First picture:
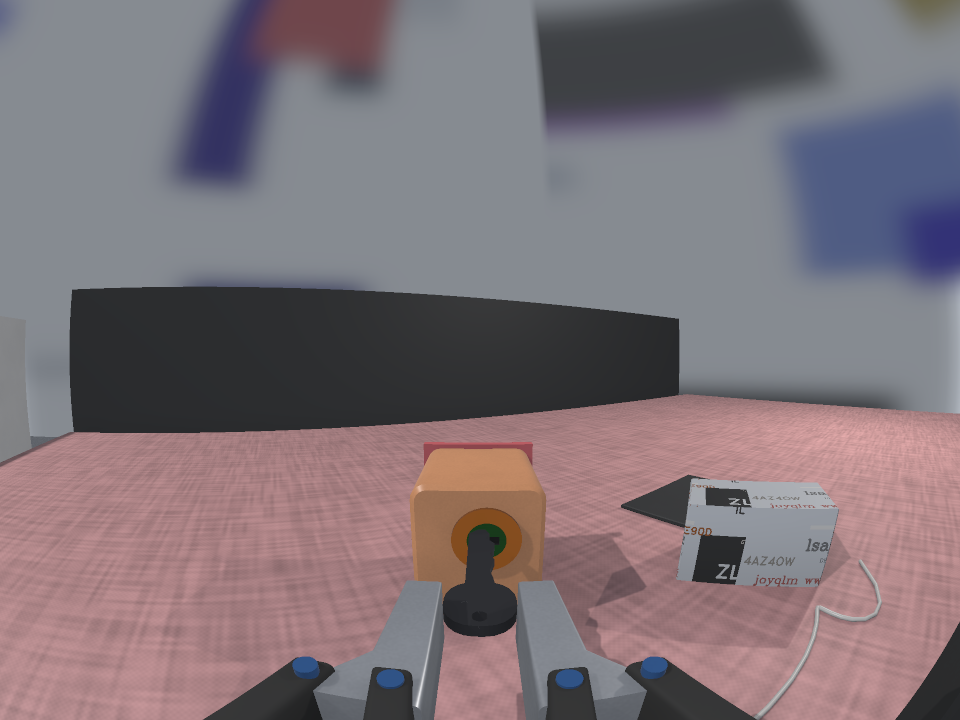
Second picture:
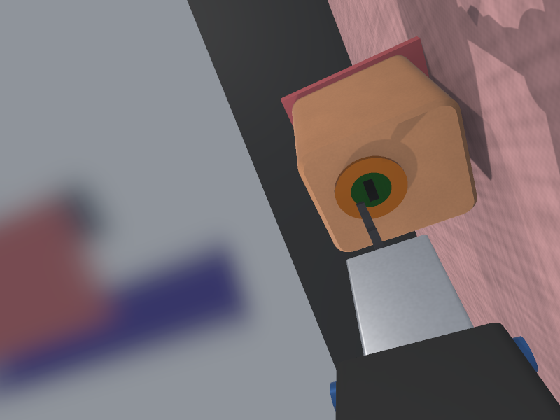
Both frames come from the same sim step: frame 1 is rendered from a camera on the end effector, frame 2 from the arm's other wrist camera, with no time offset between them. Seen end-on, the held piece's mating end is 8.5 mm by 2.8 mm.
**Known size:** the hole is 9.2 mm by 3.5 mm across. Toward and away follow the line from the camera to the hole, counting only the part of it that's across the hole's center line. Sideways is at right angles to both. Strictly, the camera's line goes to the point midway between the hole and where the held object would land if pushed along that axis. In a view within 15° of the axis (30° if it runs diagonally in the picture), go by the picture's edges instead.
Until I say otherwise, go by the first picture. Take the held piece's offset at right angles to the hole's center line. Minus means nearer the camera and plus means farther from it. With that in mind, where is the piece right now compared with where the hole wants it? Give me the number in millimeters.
-5.3 mm
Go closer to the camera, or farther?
Farther.
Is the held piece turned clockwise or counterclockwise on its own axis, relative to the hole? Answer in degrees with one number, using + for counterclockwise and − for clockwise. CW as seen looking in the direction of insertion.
0.0
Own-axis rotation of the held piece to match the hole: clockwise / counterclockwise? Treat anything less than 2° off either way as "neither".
neither
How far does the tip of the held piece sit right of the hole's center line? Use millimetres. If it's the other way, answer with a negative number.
-1.7
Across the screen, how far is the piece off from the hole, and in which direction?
1.7 mm to the left
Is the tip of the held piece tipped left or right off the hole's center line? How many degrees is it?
right, 1.0°
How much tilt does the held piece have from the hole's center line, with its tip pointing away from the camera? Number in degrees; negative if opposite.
-3.4
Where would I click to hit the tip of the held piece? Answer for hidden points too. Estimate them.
(481, 532)
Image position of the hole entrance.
(486, 541)
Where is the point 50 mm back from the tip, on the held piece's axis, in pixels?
(479, 627)
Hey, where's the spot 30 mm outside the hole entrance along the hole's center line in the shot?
(488, 585)
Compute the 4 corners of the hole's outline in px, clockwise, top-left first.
(473, 537), (499, 536), (499, 545), (473, 545)
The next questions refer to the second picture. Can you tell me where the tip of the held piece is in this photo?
(360, 205)
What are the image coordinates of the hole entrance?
(371, 190)
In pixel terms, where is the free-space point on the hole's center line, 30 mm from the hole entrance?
(392, 244)
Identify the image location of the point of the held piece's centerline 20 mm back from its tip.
(376, 240)
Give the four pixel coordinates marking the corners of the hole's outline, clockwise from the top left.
(362, 181), (372, 178), (379, 198), (370, 201)
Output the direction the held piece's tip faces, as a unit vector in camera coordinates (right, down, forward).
[-0.07, -0.57, 0.82]
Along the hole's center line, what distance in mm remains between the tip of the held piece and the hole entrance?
3.7 mm
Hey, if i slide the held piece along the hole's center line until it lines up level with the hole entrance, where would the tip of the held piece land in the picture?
(358, 199)
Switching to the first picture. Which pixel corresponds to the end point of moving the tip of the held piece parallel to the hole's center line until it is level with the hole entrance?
(481, 528)
